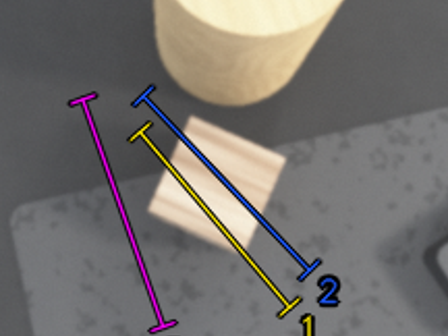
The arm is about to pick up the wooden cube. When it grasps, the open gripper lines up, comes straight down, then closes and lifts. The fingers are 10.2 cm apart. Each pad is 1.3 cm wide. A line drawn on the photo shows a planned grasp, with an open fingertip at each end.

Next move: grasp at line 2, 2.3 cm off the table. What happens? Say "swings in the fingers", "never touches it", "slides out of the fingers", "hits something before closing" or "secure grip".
secure grip
